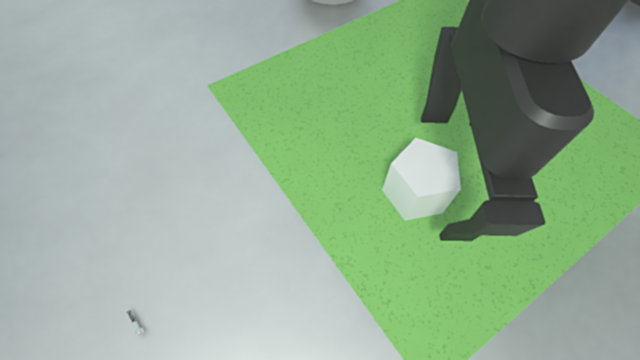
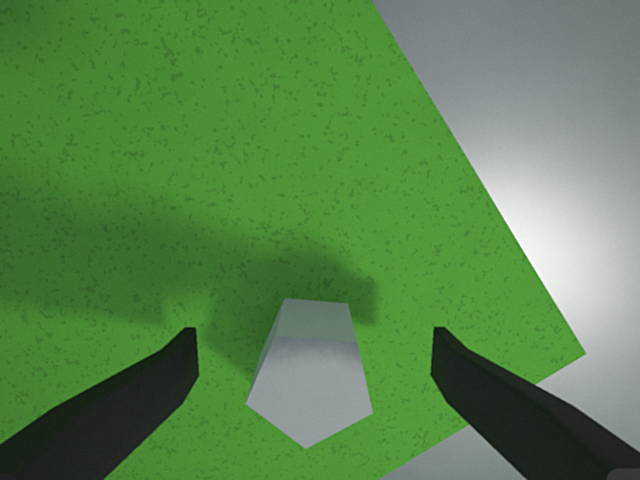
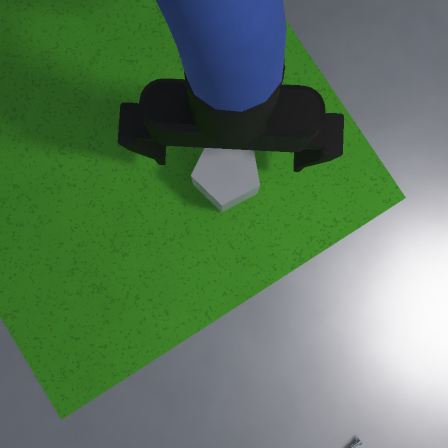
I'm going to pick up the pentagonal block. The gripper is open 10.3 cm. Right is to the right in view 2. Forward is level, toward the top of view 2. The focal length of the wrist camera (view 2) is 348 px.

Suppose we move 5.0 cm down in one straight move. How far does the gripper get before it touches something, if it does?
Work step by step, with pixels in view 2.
Path of the gripper's tip: [315, 352] to [315, 308]
Height above the table: 3.8 cm to -1.3 cm
After 3.9 cm, a finger hits the table at [410, 297].
Answer: About 3.9 cm

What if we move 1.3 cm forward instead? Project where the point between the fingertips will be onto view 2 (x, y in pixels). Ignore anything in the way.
[315, 323]
